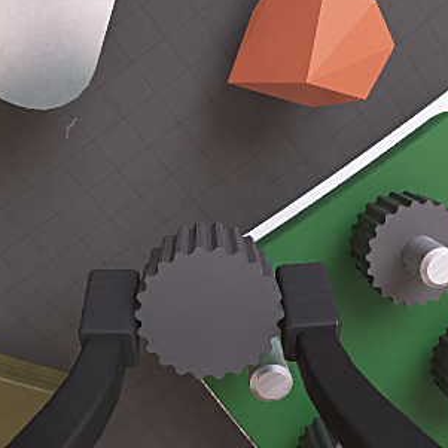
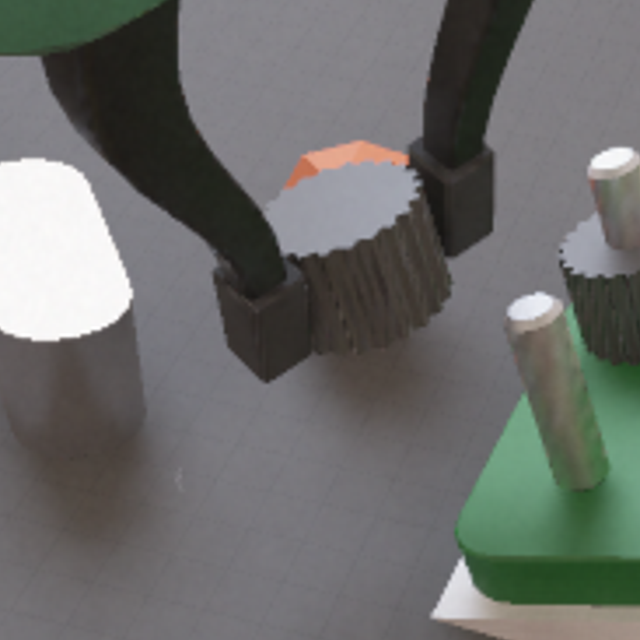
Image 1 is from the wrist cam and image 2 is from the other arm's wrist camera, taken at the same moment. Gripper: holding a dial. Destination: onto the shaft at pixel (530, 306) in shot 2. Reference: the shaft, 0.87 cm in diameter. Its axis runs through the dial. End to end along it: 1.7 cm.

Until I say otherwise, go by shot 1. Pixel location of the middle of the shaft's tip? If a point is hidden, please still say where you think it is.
(271, 385)

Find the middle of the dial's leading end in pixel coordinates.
(208, 283)

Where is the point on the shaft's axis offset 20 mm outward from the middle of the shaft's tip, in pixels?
(284, 431)

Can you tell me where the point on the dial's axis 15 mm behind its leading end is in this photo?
(209, 312)

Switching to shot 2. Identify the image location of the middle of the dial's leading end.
(371, 305)

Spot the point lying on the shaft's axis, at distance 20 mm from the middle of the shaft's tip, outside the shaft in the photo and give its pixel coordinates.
(490, 178)

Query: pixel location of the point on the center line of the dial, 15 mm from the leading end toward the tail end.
(339, 217)

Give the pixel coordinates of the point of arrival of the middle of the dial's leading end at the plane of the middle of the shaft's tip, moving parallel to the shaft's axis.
(373, 310)

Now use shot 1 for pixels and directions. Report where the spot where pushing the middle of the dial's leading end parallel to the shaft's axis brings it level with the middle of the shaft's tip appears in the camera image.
(208, 281)

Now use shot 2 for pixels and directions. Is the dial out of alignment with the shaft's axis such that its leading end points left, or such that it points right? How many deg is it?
Left, 1°

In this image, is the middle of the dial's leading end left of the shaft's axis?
Yes

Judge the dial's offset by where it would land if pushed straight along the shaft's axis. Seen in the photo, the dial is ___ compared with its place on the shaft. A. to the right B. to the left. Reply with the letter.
B

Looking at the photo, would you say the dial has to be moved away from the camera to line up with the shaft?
No

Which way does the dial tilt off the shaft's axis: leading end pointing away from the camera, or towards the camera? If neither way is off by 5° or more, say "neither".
neither

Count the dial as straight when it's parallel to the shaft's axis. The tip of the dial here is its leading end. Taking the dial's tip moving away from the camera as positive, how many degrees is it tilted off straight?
3°

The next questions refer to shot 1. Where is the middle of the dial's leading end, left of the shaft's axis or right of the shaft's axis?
Left
